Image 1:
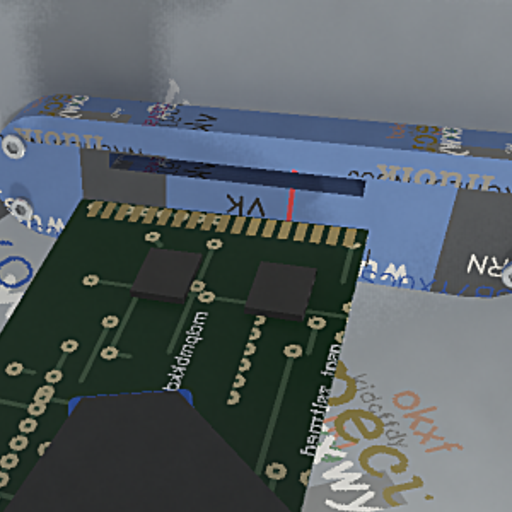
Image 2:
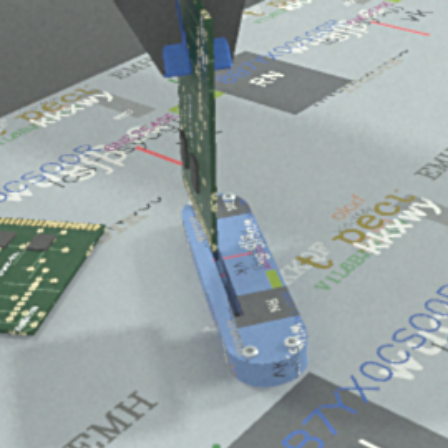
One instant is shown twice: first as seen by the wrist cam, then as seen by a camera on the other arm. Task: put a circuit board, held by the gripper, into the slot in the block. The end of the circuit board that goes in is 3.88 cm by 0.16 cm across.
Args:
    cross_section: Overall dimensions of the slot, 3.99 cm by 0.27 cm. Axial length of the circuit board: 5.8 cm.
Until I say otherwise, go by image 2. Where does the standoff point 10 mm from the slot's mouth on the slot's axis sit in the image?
(220, 248)
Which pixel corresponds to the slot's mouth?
(224, 276)
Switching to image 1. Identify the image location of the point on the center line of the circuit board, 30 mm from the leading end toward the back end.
(148, 377)
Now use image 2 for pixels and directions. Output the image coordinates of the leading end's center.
(199, 215)
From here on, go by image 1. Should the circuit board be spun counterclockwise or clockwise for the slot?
Clockwise
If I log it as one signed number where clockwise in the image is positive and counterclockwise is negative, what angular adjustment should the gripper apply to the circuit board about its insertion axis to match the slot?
2°
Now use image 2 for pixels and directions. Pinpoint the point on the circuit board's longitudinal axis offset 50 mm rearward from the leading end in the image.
(192, 28)
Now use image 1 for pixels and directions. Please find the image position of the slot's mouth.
(230, 173)
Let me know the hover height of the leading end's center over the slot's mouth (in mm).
20.2 mm
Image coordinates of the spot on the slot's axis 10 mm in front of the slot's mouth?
(215, 205)
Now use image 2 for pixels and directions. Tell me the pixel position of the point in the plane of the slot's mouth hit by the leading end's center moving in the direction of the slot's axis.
(209, 274)
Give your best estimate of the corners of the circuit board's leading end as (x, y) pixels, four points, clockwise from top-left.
(182, 182), (187, 182), (218, 252), (212, 253)
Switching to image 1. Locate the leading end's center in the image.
(217, 217)
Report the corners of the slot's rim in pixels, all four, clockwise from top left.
(108, 152), (366, 180), (363, 197), (109, 168)
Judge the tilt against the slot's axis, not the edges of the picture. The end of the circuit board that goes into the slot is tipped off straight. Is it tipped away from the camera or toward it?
toward
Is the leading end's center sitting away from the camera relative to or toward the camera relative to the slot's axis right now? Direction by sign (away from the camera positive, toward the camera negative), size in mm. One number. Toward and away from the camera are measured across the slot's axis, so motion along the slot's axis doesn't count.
-4.8
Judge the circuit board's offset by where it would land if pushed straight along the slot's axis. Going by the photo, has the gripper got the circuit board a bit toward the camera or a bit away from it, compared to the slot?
A bit toward the camera, 4.8 mm.
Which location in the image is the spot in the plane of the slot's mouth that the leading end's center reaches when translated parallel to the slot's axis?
(249, 149)
